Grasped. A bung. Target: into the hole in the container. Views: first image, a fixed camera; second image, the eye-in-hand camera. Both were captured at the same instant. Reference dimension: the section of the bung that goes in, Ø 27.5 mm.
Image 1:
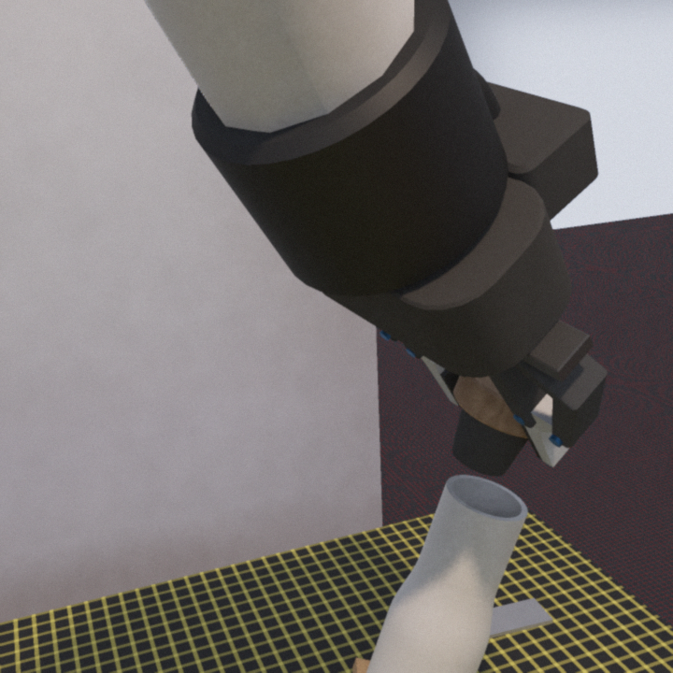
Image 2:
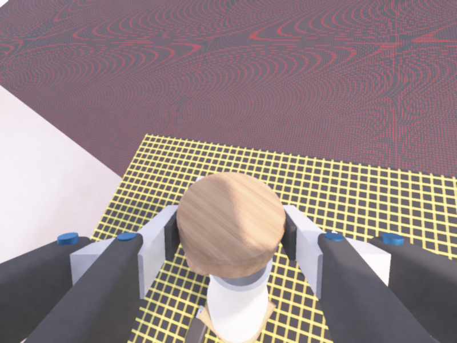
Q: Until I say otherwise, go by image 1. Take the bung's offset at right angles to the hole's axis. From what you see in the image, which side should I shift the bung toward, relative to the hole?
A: The right

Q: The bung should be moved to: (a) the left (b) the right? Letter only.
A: b

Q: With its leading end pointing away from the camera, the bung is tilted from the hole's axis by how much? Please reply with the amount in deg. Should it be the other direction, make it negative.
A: 2

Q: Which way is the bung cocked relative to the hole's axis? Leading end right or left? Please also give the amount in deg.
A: 3° left

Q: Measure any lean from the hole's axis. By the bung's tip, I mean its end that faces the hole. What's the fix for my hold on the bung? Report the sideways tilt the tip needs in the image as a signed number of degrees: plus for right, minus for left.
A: 3°
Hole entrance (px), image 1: x=486, y=497
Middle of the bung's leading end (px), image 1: x=478, y=459
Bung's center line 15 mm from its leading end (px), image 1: x=493, y=426
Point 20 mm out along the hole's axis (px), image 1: x=503, y=452
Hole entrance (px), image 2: x=239, y=256
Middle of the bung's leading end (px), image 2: x=226, y=253
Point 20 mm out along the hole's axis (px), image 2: x=241, y=237
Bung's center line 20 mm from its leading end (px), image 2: x=229, y=230
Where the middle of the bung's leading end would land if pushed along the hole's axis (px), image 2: x=226, y=265
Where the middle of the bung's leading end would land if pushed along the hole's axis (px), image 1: x=467, y=489
